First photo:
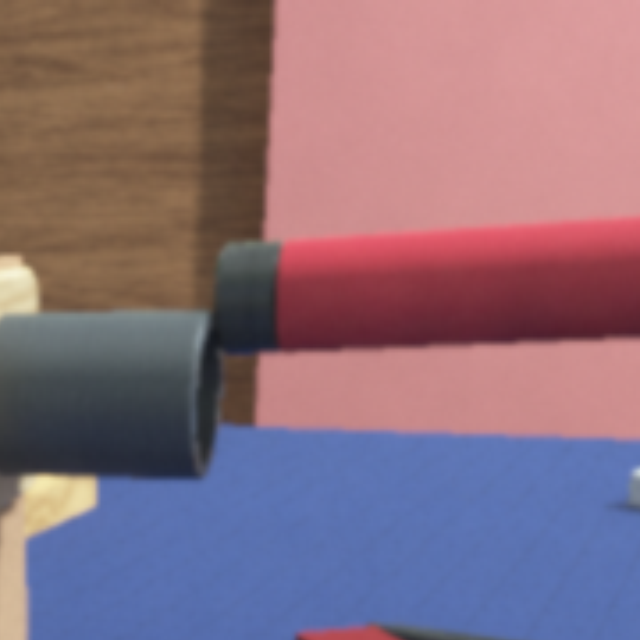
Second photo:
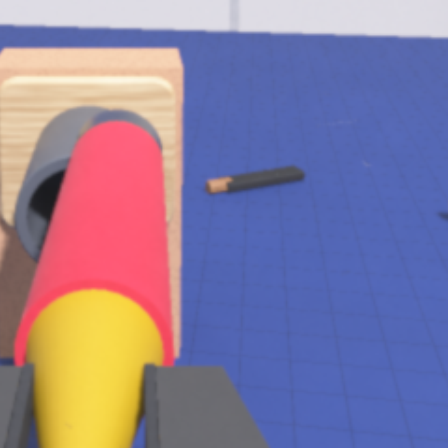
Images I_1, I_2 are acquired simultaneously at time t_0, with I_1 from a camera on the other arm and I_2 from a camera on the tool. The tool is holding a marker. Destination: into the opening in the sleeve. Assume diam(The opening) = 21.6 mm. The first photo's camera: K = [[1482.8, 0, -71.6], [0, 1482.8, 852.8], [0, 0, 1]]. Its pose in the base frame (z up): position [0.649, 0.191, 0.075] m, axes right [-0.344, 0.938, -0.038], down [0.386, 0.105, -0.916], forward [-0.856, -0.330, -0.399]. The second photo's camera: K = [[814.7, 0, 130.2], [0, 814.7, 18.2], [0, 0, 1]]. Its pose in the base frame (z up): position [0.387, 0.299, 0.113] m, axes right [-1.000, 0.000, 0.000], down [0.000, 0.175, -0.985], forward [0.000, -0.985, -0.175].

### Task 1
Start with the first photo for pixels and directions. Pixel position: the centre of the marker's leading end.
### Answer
(222, 300)
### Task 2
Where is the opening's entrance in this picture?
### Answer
(208, 396)
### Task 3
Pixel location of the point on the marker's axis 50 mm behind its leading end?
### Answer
(551, 283)
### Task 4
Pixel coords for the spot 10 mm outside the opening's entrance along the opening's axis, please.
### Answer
(269, 397)
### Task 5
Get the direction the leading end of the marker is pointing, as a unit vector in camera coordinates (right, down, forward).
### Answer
[-0.93, -0.08, 0.36]
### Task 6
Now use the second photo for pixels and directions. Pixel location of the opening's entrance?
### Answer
(80, 218)
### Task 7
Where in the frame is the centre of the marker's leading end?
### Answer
(118, 150)
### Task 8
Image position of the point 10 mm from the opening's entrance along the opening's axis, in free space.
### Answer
(77, 240)
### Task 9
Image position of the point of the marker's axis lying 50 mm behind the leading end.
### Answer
(105, 261)
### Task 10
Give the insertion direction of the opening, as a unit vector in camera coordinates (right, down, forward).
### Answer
[0.00, -0.17, 0.98]
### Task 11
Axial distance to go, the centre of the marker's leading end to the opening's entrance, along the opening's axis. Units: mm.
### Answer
0 mm
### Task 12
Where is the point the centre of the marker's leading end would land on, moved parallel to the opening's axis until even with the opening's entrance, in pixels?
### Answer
(118, 149)
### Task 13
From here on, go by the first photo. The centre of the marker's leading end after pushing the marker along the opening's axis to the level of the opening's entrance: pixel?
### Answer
(219, 300)
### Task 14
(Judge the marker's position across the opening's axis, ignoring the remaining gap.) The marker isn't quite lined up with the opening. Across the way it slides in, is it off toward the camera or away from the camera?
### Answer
away
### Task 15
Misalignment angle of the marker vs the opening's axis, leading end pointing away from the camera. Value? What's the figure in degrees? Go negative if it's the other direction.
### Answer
1
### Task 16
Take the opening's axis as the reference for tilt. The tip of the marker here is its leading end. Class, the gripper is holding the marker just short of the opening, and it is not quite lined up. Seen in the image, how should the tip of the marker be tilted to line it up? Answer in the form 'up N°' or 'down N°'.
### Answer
up 2°
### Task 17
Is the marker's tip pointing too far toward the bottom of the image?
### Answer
Yes
